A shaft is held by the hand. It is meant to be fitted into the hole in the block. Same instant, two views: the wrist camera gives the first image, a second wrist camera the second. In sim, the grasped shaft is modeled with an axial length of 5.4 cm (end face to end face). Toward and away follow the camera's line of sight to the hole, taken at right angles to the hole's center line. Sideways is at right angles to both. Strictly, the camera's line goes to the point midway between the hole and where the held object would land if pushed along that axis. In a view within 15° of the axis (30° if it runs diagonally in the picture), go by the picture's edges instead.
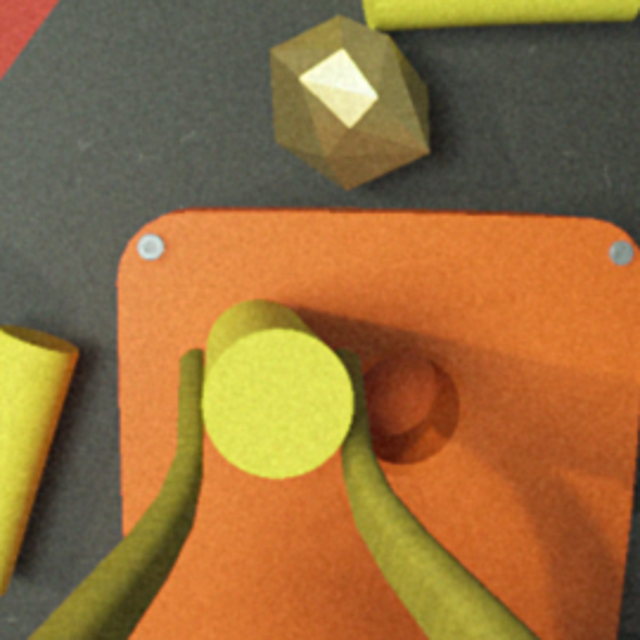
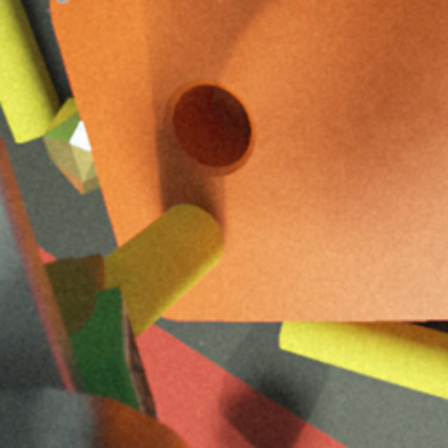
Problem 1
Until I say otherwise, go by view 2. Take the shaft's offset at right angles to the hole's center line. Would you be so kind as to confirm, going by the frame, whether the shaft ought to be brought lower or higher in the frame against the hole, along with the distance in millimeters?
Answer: Higher, 16.6 mm
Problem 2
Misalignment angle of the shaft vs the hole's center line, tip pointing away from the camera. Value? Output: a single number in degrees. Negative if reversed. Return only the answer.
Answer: -2
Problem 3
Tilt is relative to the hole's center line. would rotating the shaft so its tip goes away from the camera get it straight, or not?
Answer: yes
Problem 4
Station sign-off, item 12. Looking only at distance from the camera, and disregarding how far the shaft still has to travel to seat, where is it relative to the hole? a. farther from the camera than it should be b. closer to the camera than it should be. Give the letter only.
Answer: a
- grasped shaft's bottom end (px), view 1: (258, 350)
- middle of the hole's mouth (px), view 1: (406, 412)
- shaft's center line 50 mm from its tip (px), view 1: (276, 399)
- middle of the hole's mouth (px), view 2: (208, 128)
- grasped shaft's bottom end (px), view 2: (191, 237)
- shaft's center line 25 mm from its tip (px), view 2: (133, 286)
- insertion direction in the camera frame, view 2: [0.52, -0.35, 0.78]
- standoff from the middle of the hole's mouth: 1.2 mm
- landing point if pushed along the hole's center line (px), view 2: (194, 235)
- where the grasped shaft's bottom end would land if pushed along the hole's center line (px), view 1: (258, 349)
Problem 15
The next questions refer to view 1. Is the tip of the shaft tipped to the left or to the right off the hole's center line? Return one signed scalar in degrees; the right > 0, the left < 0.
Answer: 0
